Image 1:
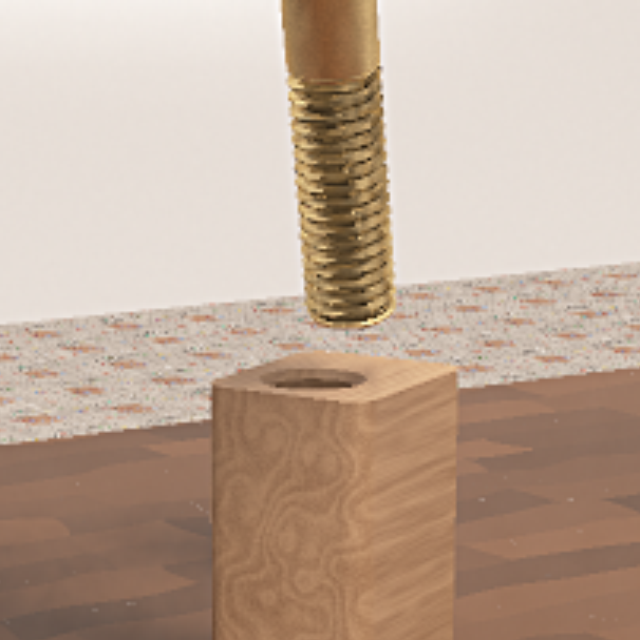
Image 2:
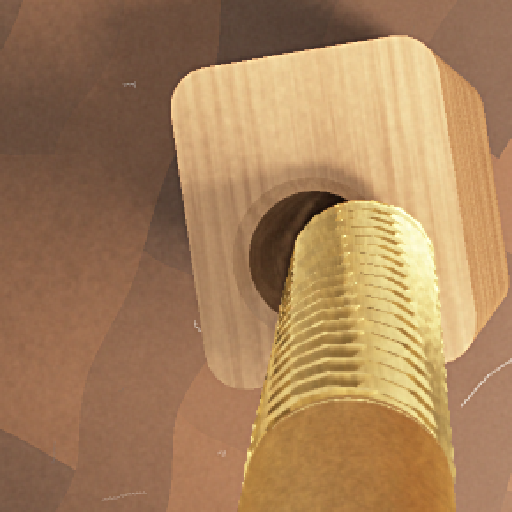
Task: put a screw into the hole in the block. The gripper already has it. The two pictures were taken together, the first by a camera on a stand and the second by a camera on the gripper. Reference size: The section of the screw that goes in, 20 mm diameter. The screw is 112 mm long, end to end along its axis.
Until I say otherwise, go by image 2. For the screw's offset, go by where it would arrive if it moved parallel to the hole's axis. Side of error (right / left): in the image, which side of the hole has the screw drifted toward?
Right
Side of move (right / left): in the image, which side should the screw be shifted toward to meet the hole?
Left
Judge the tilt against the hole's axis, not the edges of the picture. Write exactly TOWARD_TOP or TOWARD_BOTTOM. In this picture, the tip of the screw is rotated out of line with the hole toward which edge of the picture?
TOWARD_TOP
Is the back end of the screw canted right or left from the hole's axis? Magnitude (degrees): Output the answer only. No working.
right, 8.1 degrees
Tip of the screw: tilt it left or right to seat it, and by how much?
Right by 8.1°
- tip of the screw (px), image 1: (351, 309)
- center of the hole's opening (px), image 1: (312, 379)
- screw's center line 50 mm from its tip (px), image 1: (335, 95)
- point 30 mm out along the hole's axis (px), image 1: (312, 243)
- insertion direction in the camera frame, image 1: [-0.01, 0.94, 0.33]
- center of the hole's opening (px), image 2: (311, 258)
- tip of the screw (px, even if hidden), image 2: (363, 266)
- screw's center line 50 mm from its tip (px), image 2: (351, 452)
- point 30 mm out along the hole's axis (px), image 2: (260, 272)
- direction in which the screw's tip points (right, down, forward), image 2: [-0.01, -0.28, 0.96]
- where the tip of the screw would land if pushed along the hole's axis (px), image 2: (382, 259)
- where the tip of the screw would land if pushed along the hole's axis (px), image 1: (351, 385)
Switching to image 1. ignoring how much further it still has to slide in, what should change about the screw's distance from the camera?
make it farther
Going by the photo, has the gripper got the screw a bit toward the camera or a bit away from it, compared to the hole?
A bit toward the camera, 6.5 mm.
